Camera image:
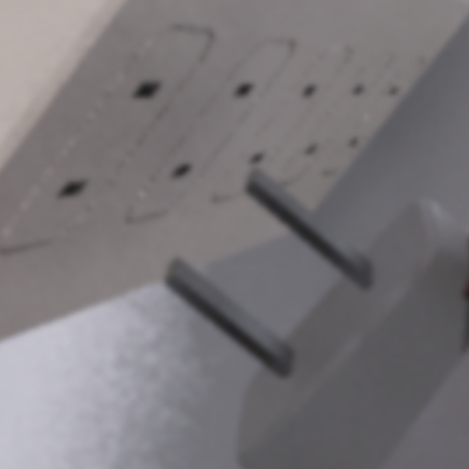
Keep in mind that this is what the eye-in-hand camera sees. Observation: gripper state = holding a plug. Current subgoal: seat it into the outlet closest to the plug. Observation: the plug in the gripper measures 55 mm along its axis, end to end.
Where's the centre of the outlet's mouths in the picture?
[109, 139]
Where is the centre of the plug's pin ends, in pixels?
[208, 223]
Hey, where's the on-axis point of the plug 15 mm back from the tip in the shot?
[320, 315]
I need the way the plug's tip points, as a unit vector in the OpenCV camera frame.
[-0.74, -0.62, -0.26]
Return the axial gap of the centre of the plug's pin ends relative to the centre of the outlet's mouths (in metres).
0.0127
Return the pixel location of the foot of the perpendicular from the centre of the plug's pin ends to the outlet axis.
[207, 220]
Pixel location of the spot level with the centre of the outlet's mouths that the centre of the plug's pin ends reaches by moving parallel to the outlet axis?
[112, 143]
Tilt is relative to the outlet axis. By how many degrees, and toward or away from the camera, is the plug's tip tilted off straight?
15 degrees, toward the camera.
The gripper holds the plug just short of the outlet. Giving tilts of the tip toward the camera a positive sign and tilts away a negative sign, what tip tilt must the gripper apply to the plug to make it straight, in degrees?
-15°
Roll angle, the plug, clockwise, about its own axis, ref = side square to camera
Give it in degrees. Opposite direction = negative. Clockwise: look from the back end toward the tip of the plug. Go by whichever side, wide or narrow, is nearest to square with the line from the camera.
-14
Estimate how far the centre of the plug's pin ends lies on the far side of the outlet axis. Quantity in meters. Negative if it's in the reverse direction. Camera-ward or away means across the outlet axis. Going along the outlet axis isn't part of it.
0.0017
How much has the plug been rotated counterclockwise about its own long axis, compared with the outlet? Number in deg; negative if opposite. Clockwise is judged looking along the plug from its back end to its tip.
1
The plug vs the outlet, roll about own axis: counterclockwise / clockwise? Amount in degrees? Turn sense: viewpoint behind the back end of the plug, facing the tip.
1° counterclockwise
